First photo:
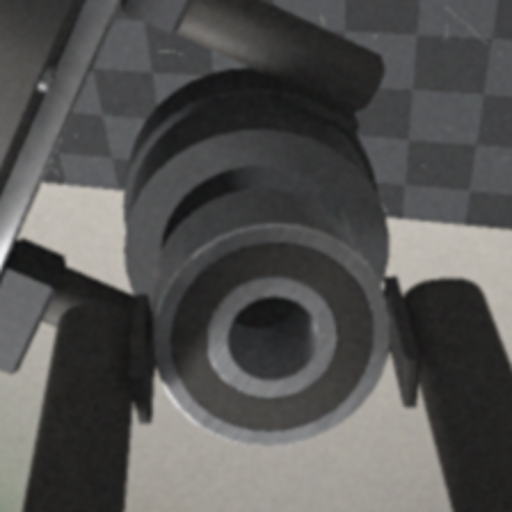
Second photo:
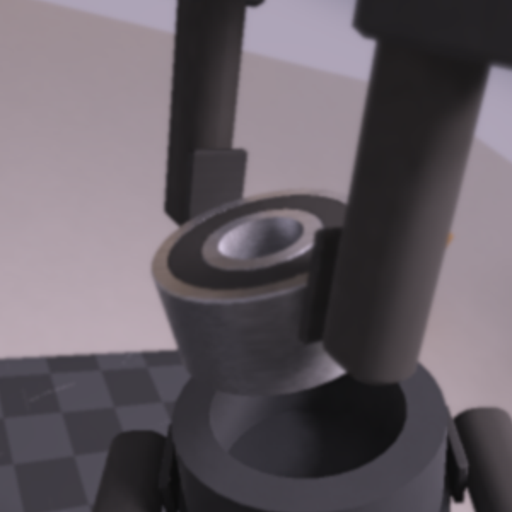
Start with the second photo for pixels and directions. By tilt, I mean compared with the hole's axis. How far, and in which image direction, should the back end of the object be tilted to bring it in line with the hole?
8° to the right
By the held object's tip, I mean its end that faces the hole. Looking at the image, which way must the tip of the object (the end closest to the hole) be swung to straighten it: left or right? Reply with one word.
left
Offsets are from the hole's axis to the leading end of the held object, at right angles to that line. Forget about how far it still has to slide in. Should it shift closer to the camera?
No
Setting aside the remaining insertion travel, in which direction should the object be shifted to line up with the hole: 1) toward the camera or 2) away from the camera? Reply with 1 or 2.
2
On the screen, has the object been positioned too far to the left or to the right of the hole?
It has been positioned too far to the left.
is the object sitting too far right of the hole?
no
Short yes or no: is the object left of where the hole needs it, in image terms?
Yes
